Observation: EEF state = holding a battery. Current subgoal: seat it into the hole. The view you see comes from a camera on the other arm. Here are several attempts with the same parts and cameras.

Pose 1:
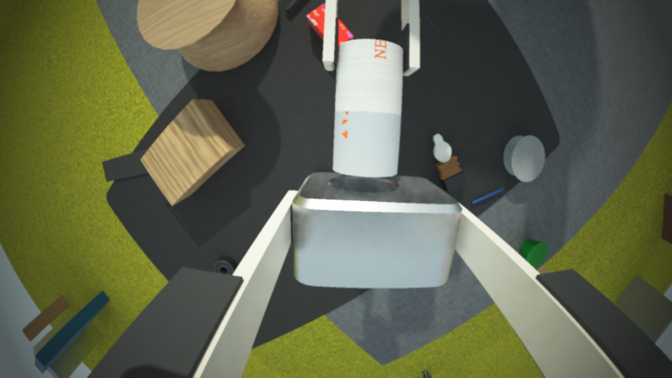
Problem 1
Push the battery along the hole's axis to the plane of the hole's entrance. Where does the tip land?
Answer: [364, 183]
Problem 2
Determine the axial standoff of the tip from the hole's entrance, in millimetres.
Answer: 4.9 mm

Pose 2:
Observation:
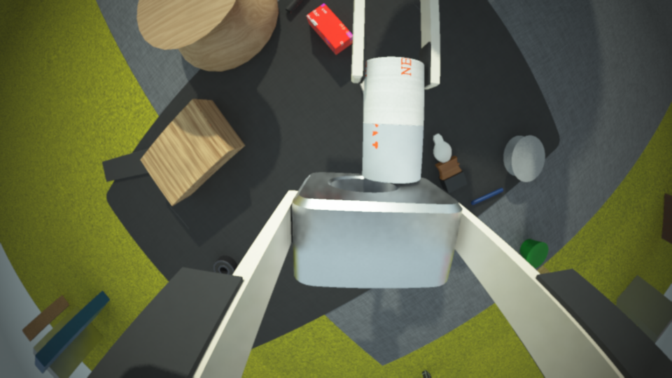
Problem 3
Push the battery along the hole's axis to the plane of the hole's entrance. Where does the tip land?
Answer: [391, 180]
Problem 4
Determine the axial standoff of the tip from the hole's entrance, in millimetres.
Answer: 1.4 mm

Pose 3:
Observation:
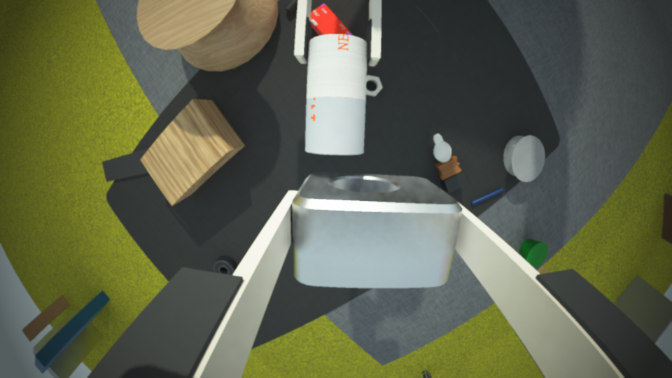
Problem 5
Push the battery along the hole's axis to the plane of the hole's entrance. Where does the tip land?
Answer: [333, 175]
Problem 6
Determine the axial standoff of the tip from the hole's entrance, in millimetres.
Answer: 10.8 mm

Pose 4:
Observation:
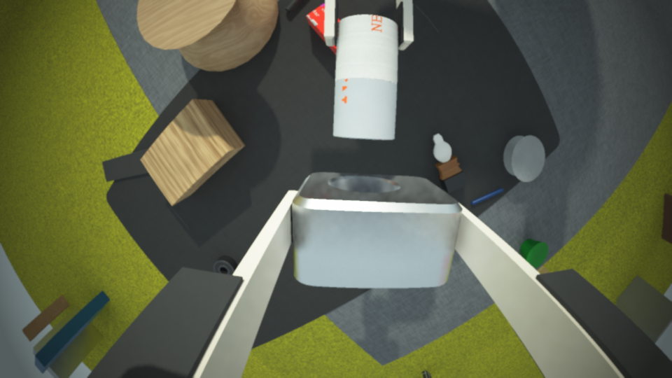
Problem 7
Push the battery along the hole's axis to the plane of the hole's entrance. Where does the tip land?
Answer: [361, 179]
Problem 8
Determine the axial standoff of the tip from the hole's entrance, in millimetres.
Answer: 18.2 mm

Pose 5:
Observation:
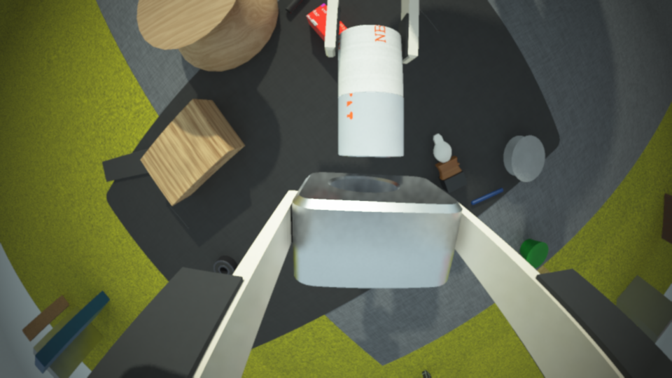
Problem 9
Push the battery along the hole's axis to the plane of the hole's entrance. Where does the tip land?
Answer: [369, 183]
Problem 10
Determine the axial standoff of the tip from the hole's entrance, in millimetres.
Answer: 11.4 mm

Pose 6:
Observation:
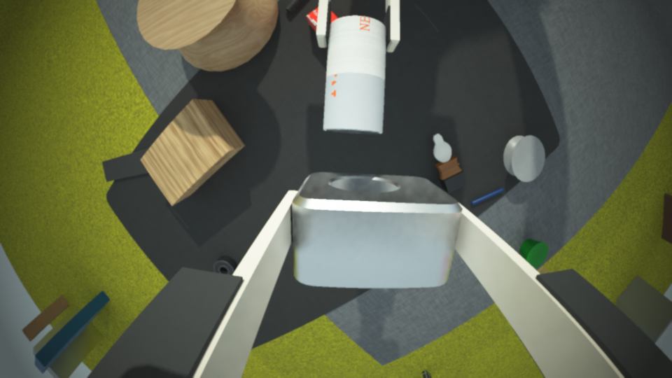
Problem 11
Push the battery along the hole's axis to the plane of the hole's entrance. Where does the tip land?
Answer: [350, 176]
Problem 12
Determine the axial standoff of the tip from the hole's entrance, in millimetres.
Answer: 20.2 mm

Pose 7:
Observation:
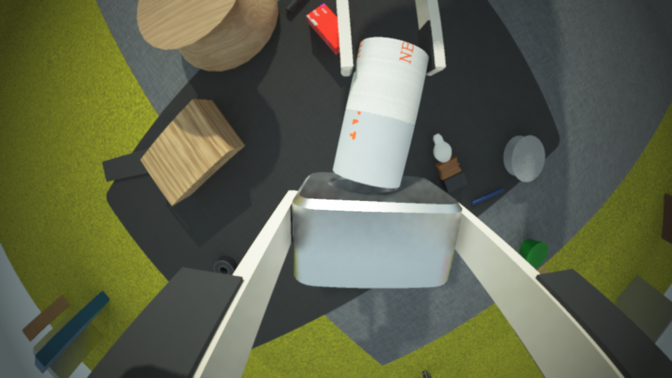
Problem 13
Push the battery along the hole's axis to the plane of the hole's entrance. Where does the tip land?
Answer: [365, 187]
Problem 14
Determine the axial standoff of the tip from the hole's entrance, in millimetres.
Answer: 3.7 mm

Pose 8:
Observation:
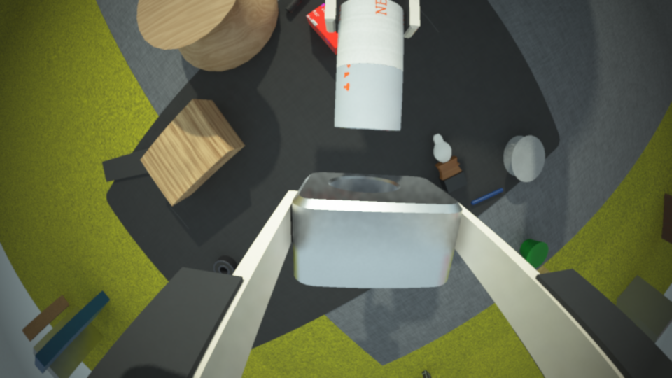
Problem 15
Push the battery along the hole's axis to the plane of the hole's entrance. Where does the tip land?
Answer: [364, 183]
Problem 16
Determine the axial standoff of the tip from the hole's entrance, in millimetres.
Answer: 22.1 mm
